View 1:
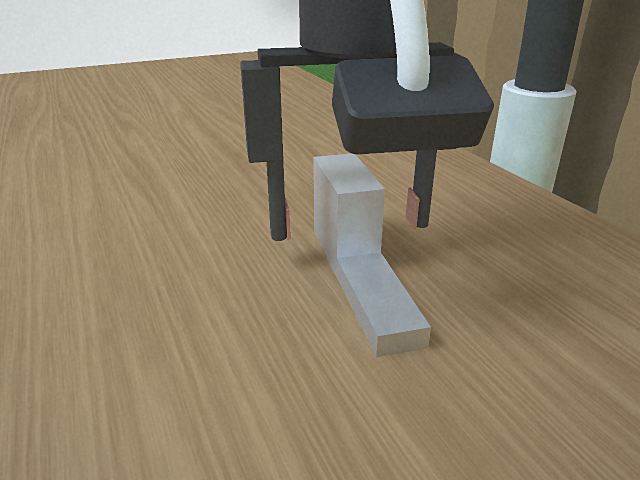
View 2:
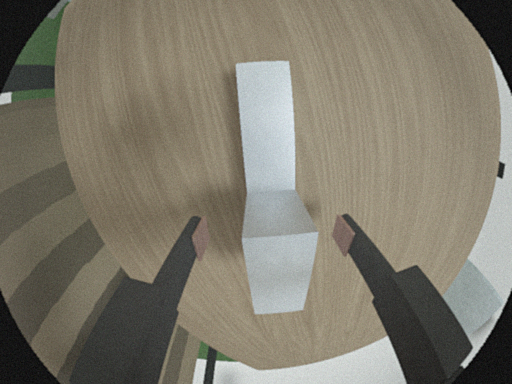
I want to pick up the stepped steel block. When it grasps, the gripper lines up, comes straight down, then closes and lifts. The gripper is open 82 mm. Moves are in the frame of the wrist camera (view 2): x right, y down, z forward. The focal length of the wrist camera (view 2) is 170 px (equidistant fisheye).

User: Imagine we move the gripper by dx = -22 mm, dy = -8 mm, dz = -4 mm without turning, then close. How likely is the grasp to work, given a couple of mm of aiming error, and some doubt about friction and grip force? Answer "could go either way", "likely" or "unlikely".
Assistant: likely

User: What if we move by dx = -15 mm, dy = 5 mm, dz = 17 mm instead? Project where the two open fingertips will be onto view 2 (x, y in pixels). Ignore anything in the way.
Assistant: [196, 229] and [305, 228]

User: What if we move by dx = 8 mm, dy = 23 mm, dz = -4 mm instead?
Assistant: [220, 264] and [343, 258]

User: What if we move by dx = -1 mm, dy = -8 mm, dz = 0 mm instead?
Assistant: [205, 214] and [333, 212]
